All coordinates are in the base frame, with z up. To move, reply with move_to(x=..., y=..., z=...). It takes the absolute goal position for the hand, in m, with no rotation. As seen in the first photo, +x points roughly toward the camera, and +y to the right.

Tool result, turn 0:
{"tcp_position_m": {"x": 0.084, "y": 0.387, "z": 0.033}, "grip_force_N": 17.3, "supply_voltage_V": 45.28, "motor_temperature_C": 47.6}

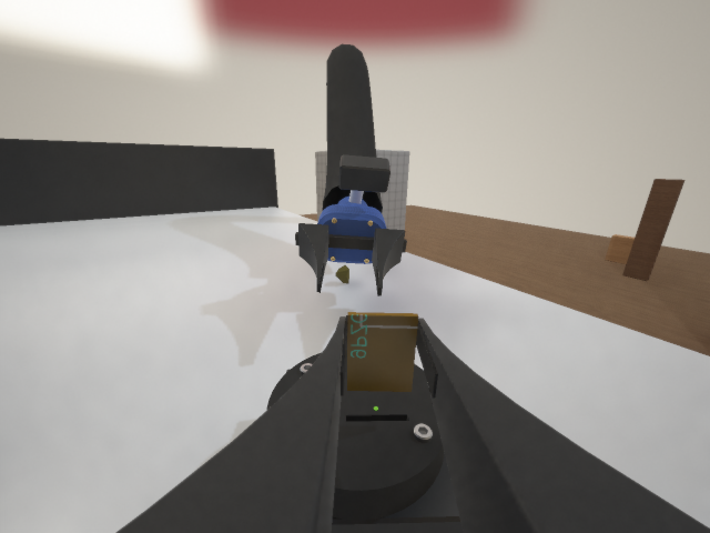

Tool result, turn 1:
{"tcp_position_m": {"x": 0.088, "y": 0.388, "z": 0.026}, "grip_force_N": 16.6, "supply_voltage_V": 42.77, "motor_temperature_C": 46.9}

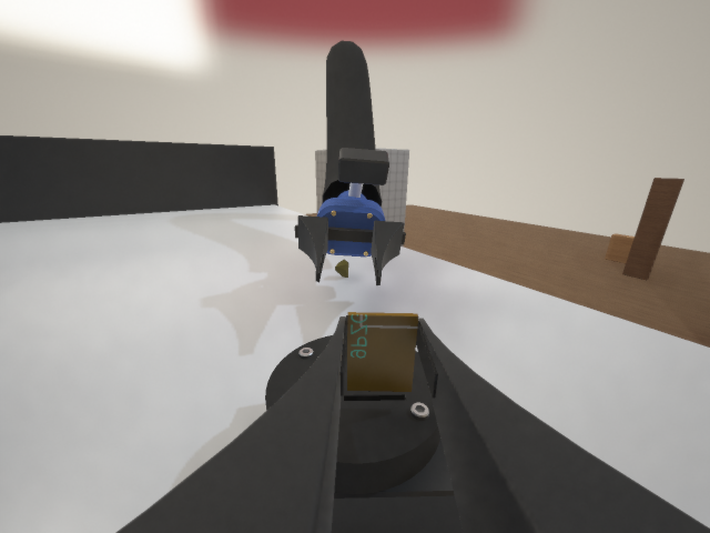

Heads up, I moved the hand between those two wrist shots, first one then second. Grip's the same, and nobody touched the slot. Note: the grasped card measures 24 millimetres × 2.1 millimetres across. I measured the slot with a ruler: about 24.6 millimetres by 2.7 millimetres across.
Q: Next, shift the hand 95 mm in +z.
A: move_to(x=0.088, y=0.388, z=0.121)

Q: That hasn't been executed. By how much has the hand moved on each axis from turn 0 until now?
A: {"x": 0.004, "y": 0.001, "z": -0.007}

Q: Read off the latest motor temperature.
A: 46.9 C
